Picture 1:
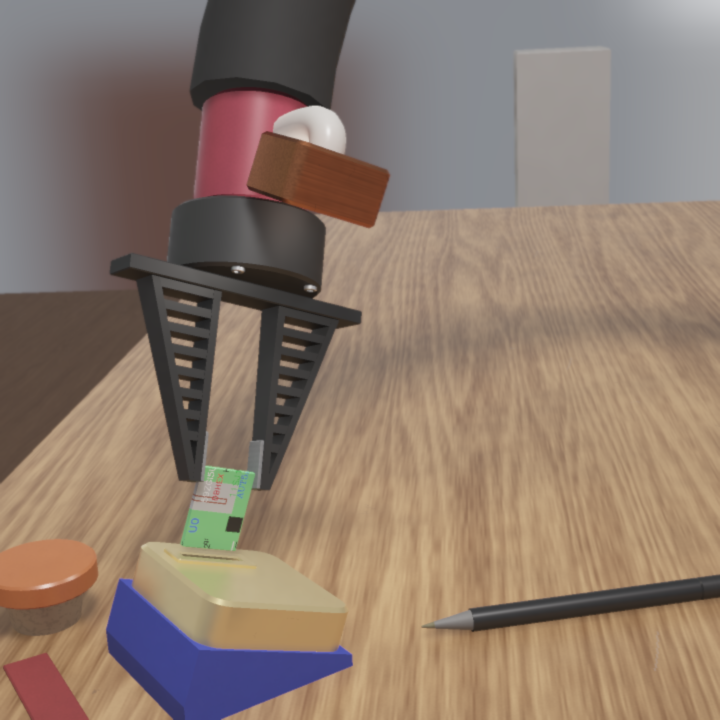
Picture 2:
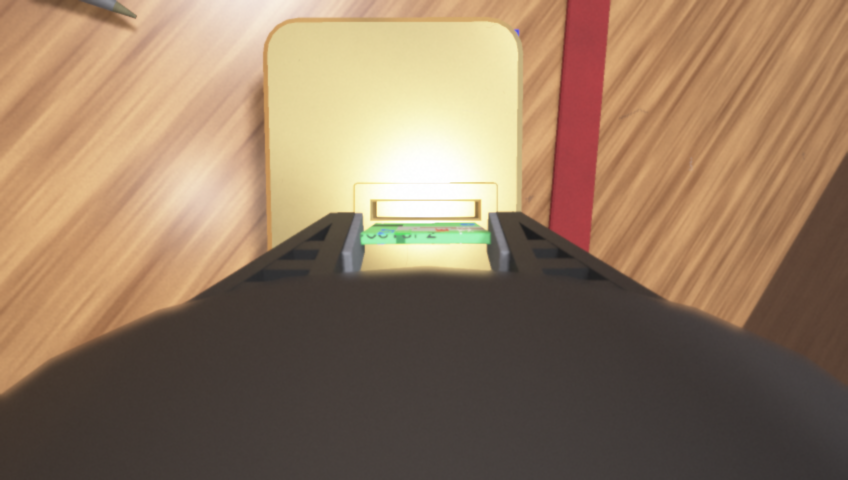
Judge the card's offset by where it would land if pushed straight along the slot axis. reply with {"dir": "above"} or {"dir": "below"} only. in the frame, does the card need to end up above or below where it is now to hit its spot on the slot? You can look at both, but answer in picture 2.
{"dir": "above"}
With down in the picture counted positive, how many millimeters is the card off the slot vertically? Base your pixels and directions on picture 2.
3.9 mm
